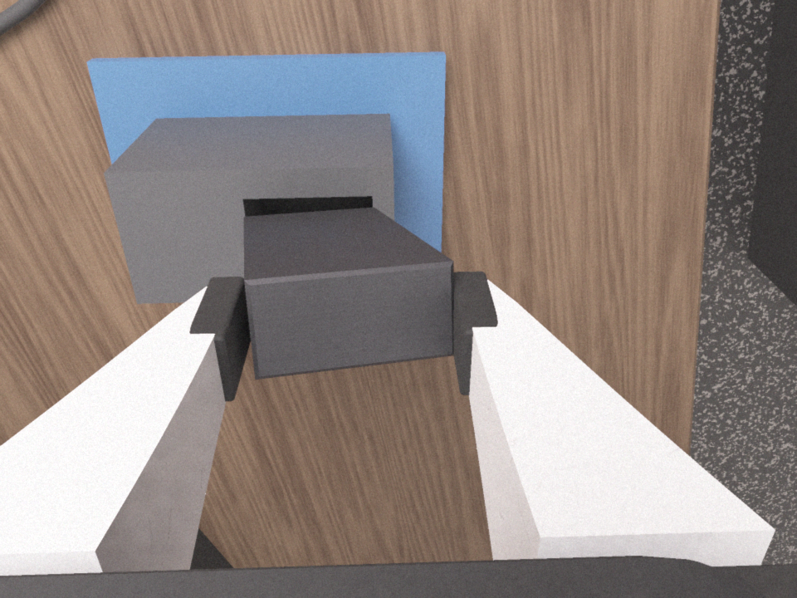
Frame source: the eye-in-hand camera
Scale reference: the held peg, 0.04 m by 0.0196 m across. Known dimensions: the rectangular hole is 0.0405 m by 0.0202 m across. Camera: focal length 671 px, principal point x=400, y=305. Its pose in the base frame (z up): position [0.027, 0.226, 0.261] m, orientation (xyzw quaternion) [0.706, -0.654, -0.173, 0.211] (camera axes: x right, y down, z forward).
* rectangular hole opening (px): x=310, y=227
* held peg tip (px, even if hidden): x=312, y=243
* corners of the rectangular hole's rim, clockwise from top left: x=242, y=199, x=372, y=196, x=374, y=253, x=250, y=256
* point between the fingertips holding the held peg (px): x=349, y=303
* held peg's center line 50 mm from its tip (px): x=332, y=279
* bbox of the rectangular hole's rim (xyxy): [242, 196, 374, 256]
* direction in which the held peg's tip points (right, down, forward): [-0.22, -0.26, 0.94]
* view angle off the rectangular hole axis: 26°
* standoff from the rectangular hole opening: 8.3 mm
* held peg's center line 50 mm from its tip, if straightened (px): x=296, y=332
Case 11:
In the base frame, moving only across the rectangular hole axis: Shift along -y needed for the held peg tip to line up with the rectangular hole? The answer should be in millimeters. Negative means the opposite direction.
-1.4
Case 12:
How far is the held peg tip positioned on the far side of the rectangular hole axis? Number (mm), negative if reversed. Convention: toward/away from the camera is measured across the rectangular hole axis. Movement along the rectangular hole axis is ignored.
1.3
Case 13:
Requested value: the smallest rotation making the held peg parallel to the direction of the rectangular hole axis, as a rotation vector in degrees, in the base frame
[-10, -17, 0]
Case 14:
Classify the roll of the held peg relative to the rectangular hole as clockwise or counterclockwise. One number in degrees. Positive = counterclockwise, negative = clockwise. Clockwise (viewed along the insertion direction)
0
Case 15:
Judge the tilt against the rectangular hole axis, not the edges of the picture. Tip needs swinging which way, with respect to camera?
Toward the camera.
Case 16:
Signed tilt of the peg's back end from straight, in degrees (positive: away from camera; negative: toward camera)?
-18°
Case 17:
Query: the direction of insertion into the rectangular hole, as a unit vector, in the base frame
[0.00, 0.00, -1.00]
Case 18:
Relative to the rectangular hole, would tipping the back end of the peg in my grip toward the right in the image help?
No
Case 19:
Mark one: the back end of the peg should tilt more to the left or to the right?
left
